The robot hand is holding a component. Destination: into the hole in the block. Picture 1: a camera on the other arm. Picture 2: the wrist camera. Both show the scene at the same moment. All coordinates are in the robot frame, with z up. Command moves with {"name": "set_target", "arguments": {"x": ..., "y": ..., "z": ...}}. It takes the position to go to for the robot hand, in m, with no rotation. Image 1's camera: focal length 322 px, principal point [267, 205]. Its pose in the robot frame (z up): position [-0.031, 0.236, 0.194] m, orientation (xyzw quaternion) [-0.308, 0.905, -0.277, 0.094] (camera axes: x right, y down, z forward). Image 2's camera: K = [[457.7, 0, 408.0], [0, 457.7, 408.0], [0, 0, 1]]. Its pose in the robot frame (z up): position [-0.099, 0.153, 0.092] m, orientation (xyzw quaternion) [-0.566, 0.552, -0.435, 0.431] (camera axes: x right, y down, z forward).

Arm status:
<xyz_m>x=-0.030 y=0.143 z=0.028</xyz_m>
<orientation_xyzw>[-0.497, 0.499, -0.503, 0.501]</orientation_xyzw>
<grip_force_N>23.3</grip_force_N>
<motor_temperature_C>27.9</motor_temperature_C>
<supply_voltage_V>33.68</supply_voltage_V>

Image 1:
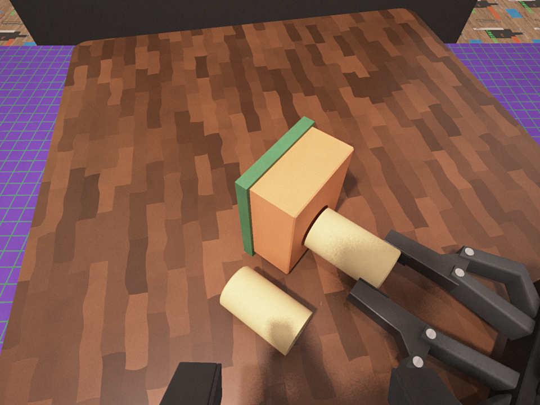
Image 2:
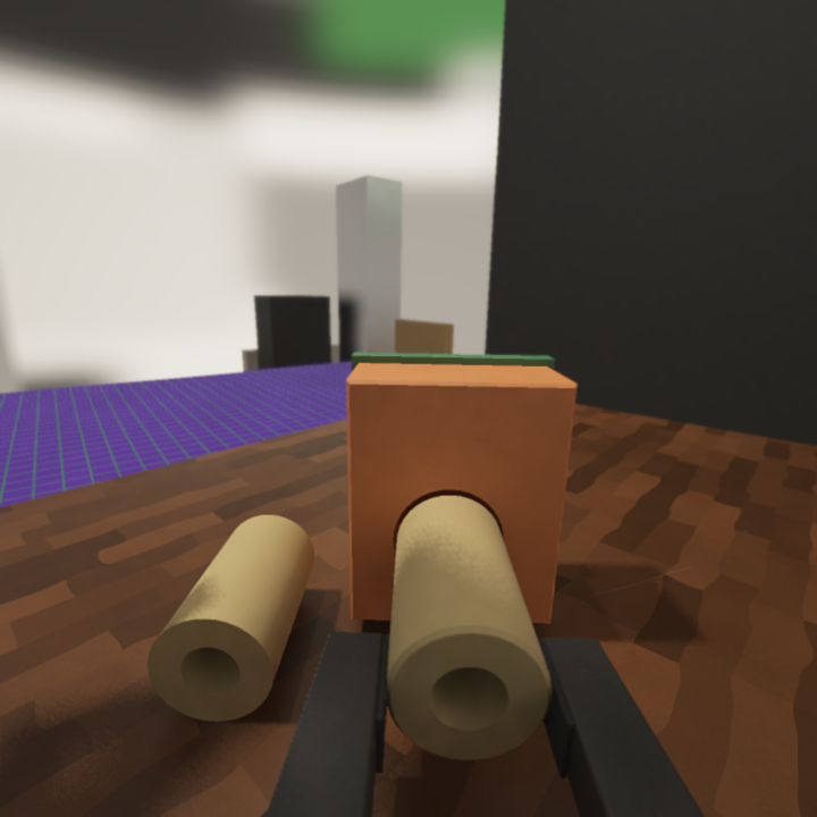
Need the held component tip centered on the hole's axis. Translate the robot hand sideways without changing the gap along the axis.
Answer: {"name": "set_target", "arguments": {"x": -0.030, "y": 0.143, "z": 0.028}}
